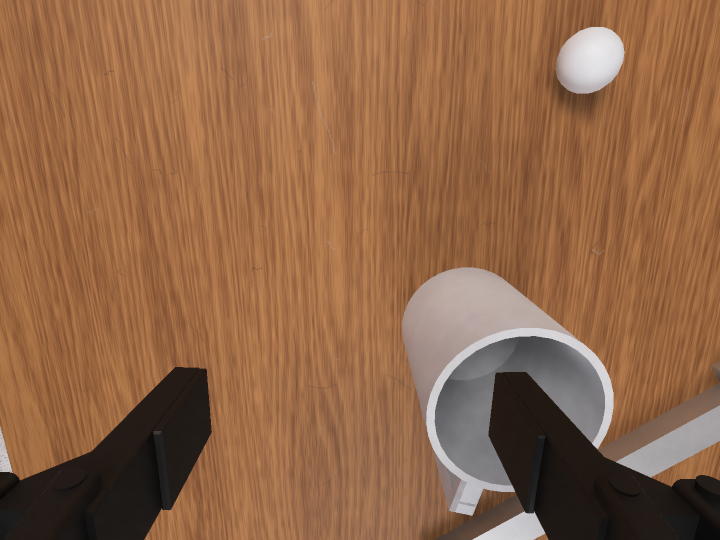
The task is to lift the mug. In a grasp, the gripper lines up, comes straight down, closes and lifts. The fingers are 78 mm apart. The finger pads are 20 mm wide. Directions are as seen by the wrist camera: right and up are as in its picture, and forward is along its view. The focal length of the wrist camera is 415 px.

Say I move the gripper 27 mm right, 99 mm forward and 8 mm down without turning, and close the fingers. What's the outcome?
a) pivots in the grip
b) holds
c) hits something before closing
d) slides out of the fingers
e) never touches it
b

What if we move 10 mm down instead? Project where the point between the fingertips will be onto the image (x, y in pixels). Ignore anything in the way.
(351, 438)

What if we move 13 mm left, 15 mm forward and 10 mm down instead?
(309, 418)
